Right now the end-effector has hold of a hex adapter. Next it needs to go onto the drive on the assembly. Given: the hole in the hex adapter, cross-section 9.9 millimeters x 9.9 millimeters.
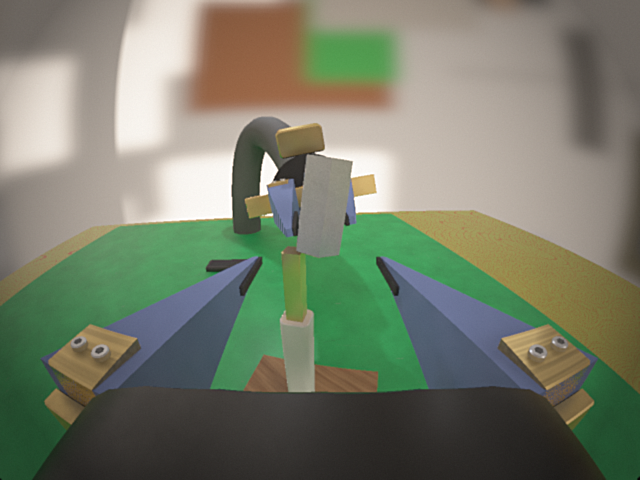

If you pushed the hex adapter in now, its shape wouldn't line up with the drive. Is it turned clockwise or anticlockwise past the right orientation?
It's turned anticlockwise past it.
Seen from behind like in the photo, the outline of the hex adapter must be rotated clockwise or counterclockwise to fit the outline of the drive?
clockwise
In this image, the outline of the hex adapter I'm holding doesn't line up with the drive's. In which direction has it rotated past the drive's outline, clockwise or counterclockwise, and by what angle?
Counterclockwise, 16°.
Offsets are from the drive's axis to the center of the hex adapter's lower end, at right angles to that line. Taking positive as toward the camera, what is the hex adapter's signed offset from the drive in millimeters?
+3 mm
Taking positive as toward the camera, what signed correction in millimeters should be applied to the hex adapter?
-3 mm
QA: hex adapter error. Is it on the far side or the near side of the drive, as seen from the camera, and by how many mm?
Near side, 3 mm
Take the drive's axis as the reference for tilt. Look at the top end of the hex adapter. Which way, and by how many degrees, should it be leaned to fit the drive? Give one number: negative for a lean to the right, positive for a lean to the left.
+7°
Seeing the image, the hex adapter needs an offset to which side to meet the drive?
The left
